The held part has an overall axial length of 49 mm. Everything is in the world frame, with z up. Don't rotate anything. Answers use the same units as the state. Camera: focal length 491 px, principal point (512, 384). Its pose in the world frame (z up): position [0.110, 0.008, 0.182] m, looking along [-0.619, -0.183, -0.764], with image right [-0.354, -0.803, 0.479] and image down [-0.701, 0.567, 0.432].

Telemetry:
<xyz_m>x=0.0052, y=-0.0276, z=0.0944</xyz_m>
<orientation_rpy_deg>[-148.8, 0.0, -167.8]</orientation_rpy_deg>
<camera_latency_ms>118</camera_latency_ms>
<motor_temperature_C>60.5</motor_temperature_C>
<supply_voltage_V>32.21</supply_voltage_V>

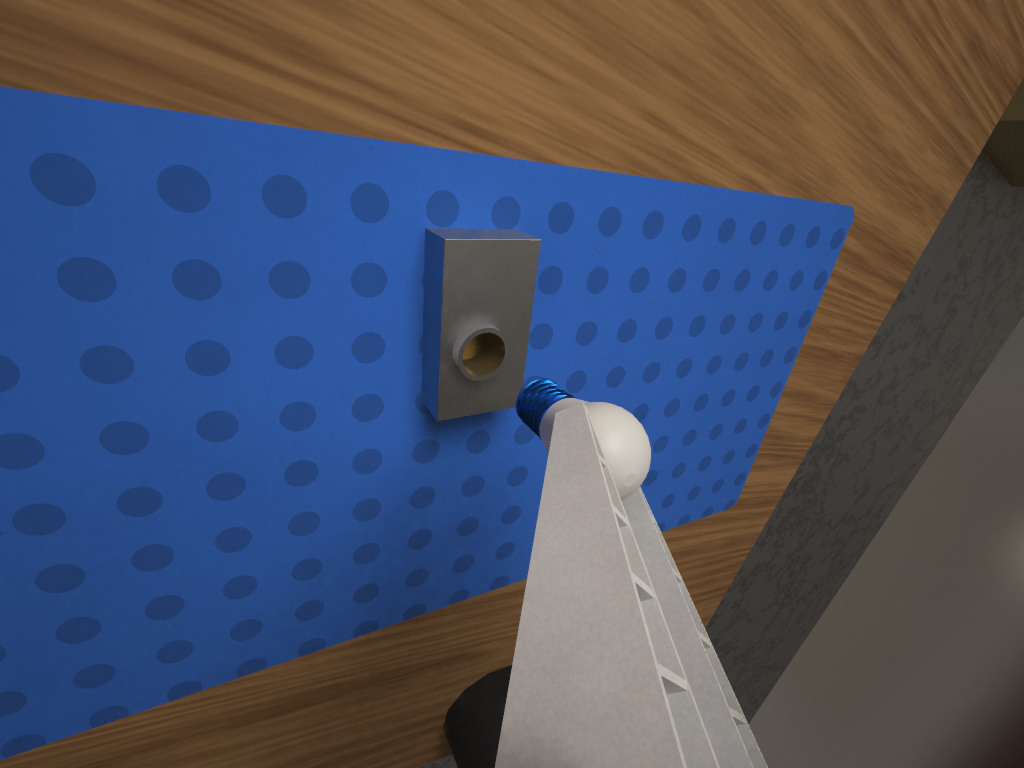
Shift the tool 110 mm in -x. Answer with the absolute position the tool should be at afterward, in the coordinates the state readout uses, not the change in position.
x=-0.1048, y=-0.0276, z=0.0944

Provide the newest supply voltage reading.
32.21 V

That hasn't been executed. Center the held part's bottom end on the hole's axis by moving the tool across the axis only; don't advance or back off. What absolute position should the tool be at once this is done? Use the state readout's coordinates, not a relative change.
x=0.0056, y=-0.0272, z=0.0944
